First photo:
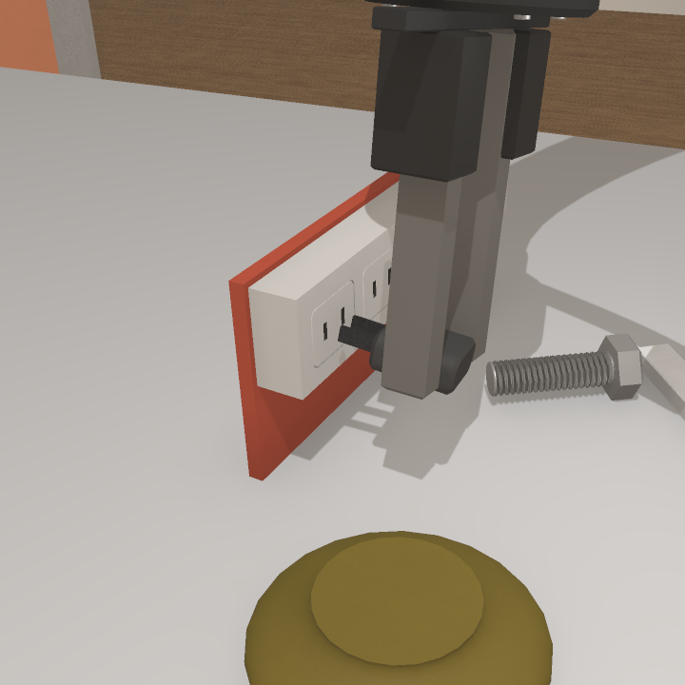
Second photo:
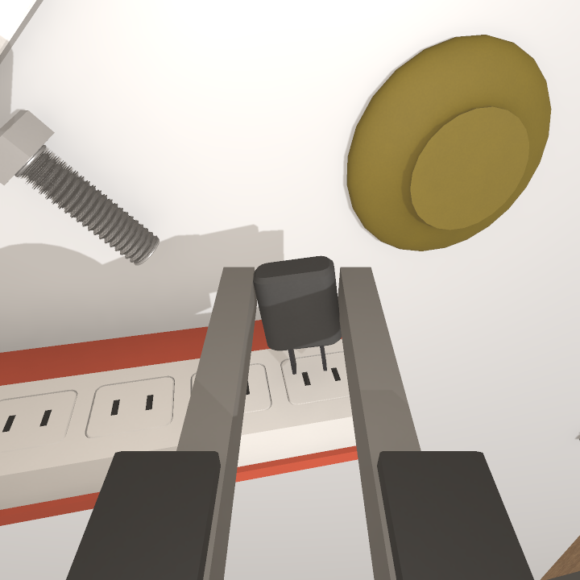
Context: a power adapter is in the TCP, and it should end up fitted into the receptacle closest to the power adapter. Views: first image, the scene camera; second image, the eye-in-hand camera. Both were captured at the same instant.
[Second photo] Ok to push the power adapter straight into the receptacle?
No. Swing the power adapter's tail end 9.2 degrees right and 6.9 degrees towards the camera, pivoting on its tip. Turn it 11.1 degrees counterclockwise, as seen from its tail end. Shift the power adapter 4.8 mm right and 1.9 mm towards the camera. Then push it straight in.
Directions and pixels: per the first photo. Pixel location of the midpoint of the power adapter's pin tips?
(345, 327)
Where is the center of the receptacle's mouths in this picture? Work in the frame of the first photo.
(334, 323)
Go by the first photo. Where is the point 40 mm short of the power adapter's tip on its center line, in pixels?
(444, 360)
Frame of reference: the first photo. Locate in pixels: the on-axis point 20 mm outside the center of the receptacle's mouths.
(381, 336)
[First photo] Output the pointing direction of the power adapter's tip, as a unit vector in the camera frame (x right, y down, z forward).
[-0.91, -0.31, 0.28]
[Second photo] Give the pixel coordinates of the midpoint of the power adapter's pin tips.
(309, 368)
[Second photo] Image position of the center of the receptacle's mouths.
(321, 376)
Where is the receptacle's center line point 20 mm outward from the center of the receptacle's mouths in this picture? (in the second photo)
(323, 341)
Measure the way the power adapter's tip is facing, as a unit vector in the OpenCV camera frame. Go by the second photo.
[0.15, 0.86, 0.49]
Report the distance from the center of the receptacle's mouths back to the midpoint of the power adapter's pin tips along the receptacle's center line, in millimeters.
2.4 mm
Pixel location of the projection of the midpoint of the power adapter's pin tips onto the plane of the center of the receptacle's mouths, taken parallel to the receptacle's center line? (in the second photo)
(309, 372)
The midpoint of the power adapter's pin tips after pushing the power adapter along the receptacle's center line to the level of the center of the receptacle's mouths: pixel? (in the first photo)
(340, 326)
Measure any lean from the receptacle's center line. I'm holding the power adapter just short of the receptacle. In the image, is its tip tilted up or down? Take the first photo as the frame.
Up
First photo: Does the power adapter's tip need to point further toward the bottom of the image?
Yes
